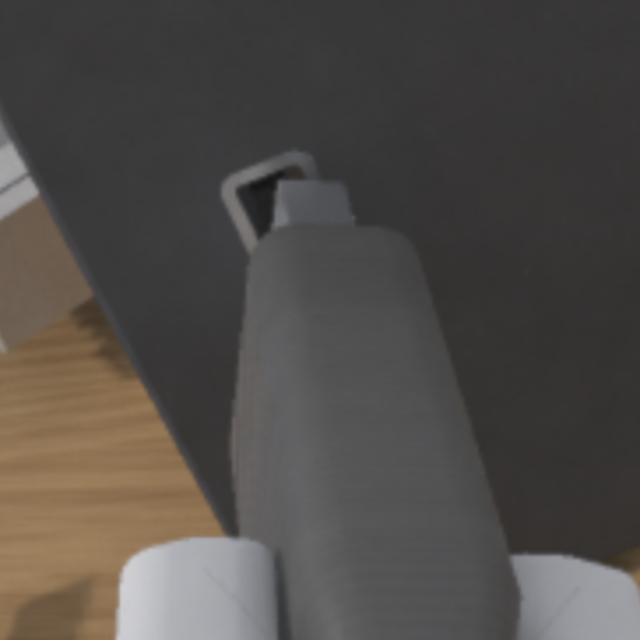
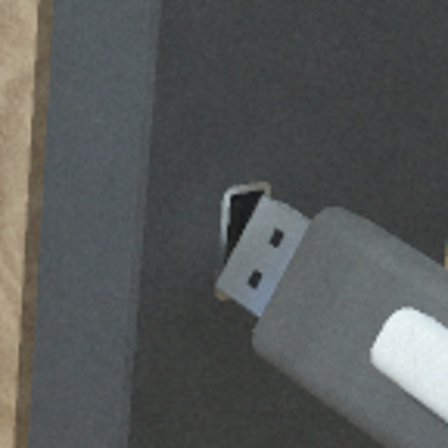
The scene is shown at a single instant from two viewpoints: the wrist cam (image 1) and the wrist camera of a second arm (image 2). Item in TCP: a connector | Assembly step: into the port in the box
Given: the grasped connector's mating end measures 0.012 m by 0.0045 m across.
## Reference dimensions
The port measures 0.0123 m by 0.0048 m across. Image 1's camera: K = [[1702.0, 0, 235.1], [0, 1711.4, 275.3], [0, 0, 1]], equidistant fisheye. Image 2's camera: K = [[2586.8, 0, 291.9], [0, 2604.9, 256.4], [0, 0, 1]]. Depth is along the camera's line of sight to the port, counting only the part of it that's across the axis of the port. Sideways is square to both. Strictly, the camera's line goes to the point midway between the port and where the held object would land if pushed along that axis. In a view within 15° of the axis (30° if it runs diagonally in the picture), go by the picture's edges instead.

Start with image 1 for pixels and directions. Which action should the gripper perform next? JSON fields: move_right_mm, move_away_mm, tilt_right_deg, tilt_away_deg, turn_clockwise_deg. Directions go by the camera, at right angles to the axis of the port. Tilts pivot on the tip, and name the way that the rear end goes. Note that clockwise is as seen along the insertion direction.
{"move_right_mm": 0.0, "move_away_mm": 0.1, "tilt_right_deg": 0, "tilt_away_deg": -1, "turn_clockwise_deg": -28}
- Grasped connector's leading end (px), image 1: [302, 258]
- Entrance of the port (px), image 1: [299, 247]
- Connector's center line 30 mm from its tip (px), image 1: [356, 538]
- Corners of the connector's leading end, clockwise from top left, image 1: [277, 177], [345, 180], [324, 334], [260, 331]
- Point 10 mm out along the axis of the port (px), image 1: [313, 323]
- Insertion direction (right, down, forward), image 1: [-0.05, -0.50, 0.87]
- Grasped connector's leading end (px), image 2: [251, 245]
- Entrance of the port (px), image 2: [243, 241]
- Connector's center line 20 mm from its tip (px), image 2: [353, 314]
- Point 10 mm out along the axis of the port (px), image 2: [292, 273]
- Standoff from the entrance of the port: 1.6 mm
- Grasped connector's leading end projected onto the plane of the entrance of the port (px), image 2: [243, 240]
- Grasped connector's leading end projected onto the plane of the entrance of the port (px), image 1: [299, 246]
